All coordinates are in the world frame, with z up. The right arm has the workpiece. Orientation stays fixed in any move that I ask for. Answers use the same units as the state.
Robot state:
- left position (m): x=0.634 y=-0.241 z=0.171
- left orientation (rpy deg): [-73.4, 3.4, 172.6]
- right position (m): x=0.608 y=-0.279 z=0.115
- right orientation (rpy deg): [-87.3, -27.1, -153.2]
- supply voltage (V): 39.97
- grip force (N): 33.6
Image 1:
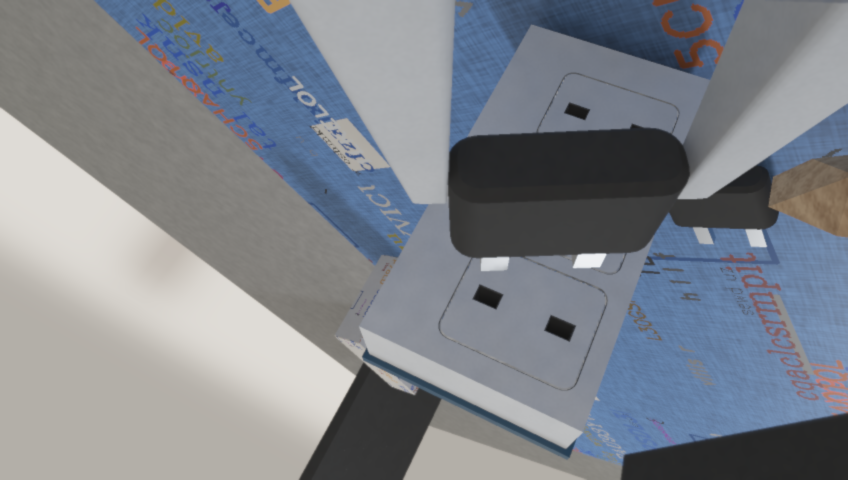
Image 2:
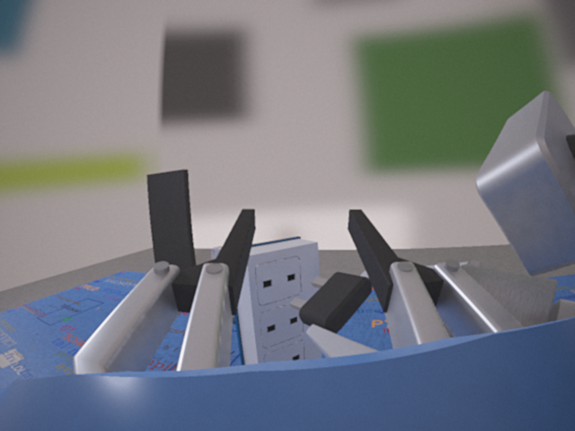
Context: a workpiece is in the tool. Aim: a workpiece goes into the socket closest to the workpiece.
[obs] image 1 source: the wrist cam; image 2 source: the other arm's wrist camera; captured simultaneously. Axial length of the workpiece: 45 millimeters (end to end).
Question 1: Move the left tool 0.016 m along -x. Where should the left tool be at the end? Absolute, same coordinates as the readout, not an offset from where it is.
x=0.618 y=-0.241 z=0.171
